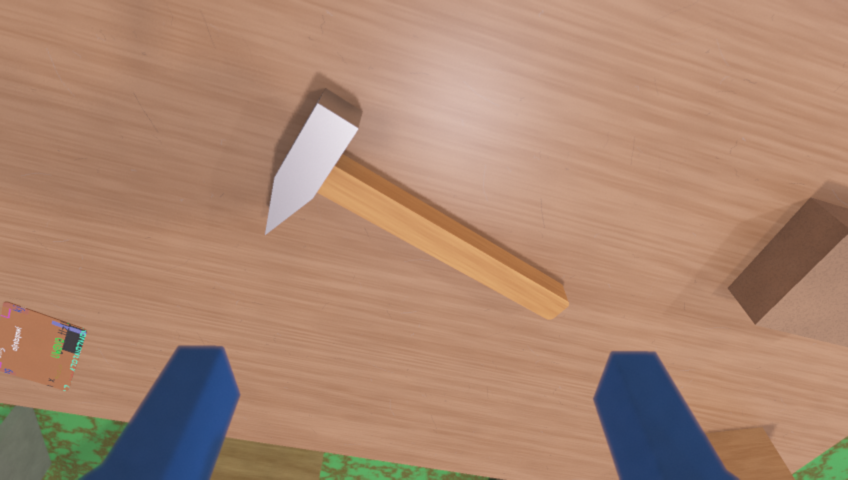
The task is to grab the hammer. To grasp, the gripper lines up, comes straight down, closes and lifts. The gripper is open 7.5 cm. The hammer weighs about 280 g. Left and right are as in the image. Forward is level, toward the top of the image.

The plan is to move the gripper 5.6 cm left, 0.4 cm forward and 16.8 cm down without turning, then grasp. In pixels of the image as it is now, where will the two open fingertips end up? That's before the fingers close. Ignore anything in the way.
(226, 80) and (382, 82)

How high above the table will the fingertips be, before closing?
0.9 cm

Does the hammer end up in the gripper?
No.

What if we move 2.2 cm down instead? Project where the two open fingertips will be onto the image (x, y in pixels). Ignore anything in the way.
(261, 298) and (574, 302)

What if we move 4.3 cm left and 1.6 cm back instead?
(58, 418) and (394, 422)

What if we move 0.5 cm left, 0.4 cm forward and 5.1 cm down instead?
(270, 215) and (535, 219)

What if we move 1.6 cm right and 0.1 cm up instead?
(311, 374) and (682, 378)

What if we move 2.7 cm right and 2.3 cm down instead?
(373, 294) and (682, 298)

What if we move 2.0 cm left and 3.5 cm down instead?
(202, 261) and (487, 265)
